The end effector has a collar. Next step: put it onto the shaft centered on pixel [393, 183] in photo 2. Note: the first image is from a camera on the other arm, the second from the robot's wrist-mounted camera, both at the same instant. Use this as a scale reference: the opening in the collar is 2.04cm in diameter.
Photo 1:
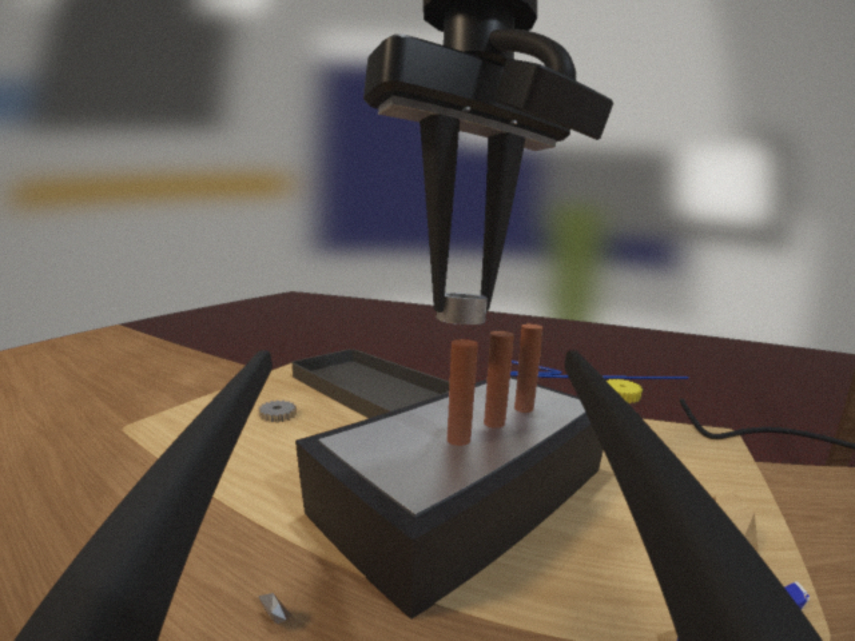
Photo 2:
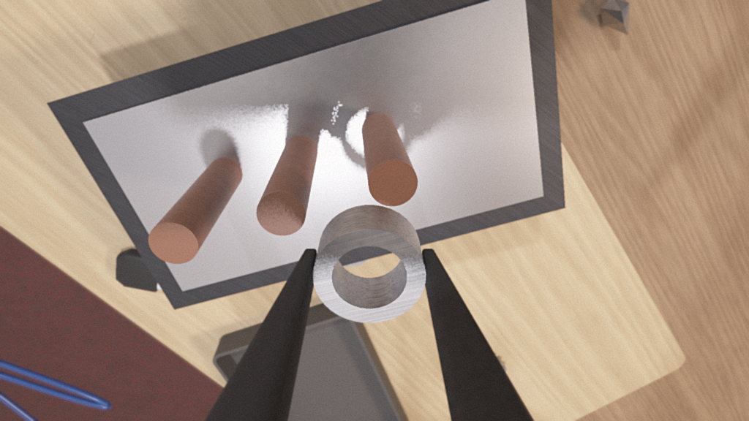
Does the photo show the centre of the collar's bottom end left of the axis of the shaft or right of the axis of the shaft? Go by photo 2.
Left
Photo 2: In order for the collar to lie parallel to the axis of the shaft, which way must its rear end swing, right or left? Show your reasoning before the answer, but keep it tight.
Leading end at [369, 249]
10 mm back along its center line: [369, 268]
If it were straight, that would be at [371, 268]
The difference has a component of 1.8 px left
At about 3.55 px/mm, that's 1.8 / 3.55 = 0.5 mm
Its rear end leans asin(0.5 / 10) = 3° that way, so its leading end points right
=> Right
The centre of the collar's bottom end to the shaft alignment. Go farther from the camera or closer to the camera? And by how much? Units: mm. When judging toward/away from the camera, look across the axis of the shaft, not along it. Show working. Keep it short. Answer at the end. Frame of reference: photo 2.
Photo 2: leading end at [369, 249], shaft at [393, 183]
Photo 1: leading end at [460, 319], shaft at [464, 342]
Let g be the gap along the axis, d the offset away from photo 2's camera, and s the offset to the right in photo 2
s ≈ -10.5 mm
In photo 2 it looks 17.3 mm out along the axis: 0.39 g + 0.92 d + 0.1 s = 17.3
In photo 1 it looks 14.1 mm out along the axis: 0.97 g + 0.19 d - 0.17 s = 14.1
Solving: g = 9.6 mm, d = 15.9 mm
=> Closer, 15.9 mm
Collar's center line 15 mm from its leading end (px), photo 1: [462, 295]
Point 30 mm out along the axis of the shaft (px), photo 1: [466, 291]
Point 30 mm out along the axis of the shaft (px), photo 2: [405, 230]
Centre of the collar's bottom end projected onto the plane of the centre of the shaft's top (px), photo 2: [367, 234]
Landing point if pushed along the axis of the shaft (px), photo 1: [460, 334]
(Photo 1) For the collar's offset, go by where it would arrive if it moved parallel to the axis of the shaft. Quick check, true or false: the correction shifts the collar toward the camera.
True
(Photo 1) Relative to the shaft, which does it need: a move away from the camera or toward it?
toward
